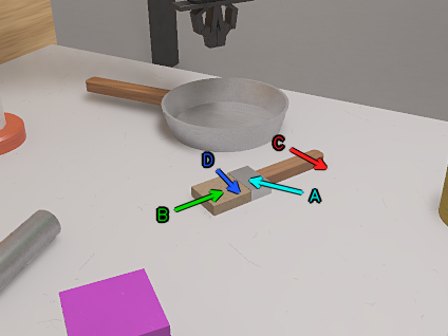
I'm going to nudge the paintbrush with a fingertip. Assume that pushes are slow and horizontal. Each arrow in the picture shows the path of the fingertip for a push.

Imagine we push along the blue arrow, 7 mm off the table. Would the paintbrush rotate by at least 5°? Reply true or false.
true
